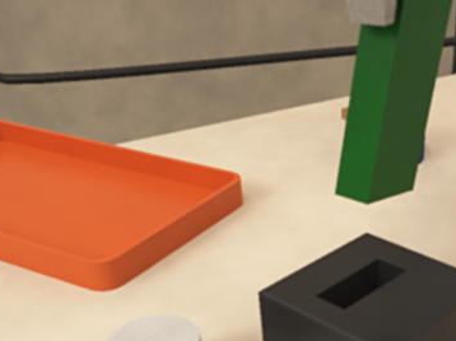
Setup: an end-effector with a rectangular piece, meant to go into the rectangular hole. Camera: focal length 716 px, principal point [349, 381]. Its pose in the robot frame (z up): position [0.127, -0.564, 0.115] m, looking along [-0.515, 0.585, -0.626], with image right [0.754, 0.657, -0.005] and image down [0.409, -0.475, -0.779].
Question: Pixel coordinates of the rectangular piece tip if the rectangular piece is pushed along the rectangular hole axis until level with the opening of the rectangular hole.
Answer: [373, 288]

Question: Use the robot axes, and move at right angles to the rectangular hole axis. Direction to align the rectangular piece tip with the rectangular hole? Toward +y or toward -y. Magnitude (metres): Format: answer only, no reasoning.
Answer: +y, 0.0001 m

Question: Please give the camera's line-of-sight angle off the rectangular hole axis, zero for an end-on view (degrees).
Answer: 59°

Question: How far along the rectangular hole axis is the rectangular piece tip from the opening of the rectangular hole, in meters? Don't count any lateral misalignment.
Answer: 0.0306 m

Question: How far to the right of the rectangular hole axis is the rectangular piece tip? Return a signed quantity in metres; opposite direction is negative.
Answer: 0.0035

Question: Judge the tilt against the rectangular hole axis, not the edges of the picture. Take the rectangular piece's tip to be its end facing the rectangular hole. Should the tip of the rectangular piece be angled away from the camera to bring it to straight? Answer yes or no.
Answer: yes

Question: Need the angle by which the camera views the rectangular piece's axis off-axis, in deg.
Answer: 76°

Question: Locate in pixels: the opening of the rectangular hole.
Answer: [362, 282]

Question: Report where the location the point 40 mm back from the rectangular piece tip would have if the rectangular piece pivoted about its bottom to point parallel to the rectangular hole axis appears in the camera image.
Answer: [378, 34]

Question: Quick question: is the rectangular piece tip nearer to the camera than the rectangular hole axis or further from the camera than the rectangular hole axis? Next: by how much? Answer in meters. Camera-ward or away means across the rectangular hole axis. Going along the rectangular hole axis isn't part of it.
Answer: nearer, 0.0030 m

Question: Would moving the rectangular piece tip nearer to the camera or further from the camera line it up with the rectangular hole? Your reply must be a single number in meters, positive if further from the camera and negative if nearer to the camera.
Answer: 0.0030

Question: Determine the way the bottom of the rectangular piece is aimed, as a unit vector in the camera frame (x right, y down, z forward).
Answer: [-0.16, 0.86, 0.48]

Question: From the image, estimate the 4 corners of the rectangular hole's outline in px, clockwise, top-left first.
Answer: [315, 295], [378, 258], [407, 270], [344, 309]

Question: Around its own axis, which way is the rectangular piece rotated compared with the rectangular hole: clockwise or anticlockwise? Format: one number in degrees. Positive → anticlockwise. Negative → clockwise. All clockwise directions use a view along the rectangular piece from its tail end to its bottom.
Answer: 10

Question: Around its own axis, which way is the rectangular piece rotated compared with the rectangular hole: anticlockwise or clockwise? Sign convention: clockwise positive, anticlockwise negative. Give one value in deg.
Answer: -10

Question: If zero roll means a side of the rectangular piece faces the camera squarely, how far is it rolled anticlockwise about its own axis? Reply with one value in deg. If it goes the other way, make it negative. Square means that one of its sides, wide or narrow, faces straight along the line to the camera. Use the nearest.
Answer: -25

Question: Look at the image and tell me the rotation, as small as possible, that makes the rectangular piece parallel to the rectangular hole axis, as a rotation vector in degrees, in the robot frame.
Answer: [14, -1, 0]

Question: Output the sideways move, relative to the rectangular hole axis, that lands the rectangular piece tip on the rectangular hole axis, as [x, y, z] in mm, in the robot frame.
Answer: [-4.6, 0.1, 0.0]

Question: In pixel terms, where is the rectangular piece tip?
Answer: [375, 192]

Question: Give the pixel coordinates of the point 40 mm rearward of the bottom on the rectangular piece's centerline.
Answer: [404, 32]

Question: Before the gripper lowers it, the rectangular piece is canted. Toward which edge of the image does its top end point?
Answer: Right

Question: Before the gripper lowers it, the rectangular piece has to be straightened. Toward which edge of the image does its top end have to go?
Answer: Left

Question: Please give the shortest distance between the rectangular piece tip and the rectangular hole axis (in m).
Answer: 0.0046 m
